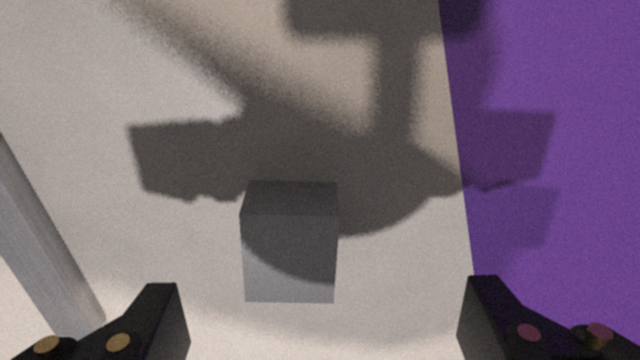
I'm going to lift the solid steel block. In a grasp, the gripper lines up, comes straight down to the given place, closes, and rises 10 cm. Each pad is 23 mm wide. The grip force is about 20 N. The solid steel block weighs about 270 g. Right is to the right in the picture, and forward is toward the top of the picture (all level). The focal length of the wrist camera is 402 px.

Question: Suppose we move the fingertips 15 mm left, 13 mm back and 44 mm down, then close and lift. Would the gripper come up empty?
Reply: No.

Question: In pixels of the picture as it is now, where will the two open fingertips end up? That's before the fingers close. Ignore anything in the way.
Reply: (182, 249) and (379, 244)

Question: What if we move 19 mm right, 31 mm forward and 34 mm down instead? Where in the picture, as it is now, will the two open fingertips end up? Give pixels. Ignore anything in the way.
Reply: (260, 158) and (504, 153)

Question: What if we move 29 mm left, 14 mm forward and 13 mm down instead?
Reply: (86, 244) and (352, 238)
